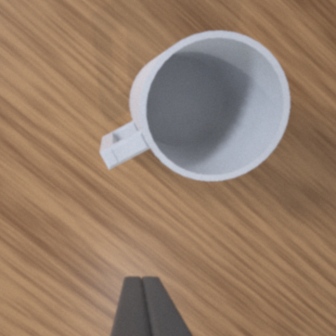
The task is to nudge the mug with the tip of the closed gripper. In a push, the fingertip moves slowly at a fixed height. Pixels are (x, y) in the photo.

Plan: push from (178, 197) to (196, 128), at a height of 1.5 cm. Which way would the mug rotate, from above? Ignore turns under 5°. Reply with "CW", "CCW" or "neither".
CCW
